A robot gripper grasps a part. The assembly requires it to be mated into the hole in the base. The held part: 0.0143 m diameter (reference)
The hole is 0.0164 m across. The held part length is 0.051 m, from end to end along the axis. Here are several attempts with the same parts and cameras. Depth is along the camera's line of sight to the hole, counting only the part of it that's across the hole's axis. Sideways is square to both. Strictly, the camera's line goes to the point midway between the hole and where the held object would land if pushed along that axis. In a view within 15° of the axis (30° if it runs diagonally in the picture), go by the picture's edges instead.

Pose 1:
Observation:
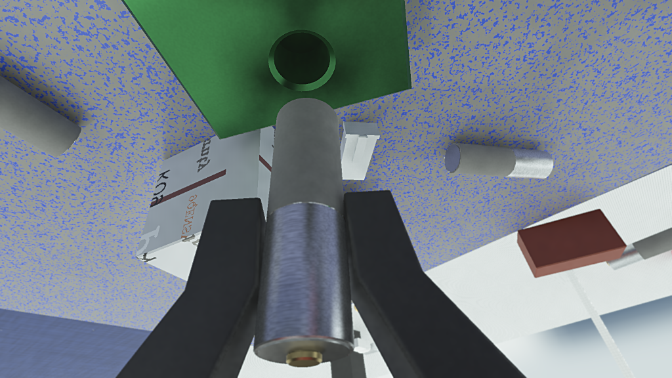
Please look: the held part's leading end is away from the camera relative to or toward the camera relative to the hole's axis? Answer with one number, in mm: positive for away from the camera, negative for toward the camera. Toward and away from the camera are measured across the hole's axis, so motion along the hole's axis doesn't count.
-1.9
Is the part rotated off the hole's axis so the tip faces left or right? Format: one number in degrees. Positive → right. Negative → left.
4
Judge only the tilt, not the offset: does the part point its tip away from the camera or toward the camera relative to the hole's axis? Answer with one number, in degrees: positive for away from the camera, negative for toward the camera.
0
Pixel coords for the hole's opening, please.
[302, 62]

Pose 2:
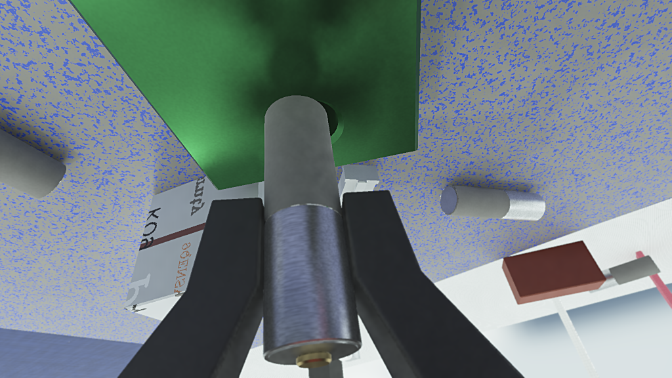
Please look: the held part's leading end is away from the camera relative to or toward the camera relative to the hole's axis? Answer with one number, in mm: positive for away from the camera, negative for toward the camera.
-12.6
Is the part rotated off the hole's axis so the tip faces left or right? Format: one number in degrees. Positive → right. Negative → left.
-1
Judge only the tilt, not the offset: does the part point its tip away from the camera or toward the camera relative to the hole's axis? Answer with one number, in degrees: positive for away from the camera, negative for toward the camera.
0
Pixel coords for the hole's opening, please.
[309, 127]

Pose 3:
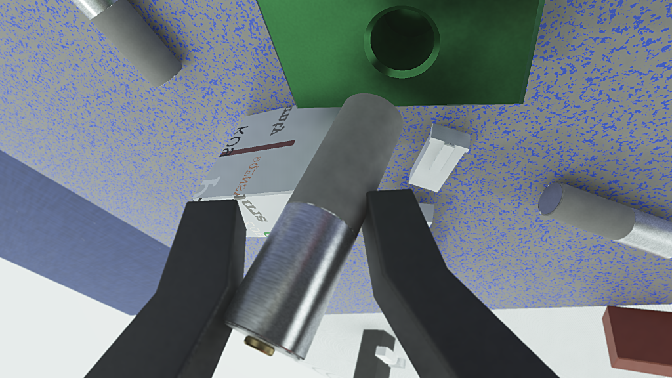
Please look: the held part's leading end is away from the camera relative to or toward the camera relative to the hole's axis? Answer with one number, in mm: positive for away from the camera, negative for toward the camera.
4.4
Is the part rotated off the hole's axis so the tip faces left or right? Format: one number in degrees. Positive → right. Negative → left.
7
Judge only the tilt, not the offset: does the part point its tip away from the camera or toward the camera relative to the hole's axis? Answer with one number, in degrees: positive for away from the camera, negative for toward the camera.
-7
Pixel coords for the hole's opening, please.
[400, 44]

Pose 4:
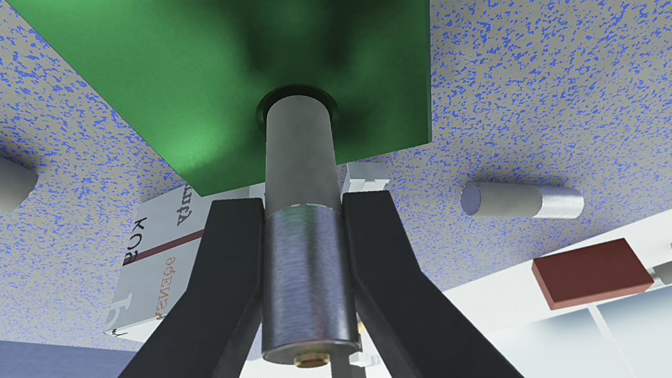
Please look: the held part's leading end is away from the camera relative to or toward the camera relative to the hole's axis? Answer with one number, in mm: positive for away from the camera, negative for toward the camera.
0.0
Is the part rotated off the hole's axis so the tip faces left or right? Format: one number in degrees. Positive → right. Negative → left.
0
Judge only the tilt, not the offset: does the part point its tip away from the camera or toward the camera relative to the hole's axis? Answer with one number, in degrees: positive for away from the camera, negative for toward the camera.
0
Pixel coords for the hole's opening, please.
[298, 119]

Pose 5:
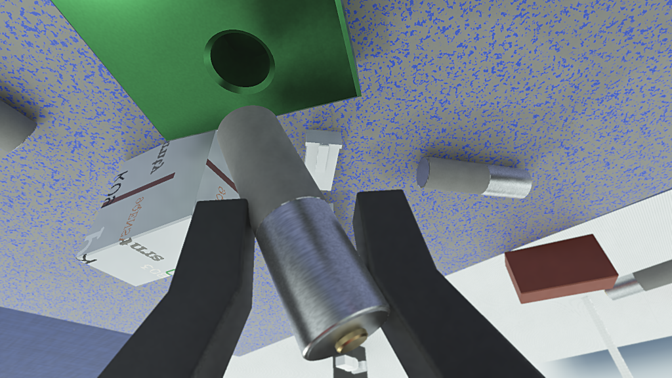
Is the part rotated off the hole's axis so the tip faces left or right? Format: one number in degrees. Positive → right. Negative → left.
-22
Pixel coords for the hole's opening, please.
[240, 64]
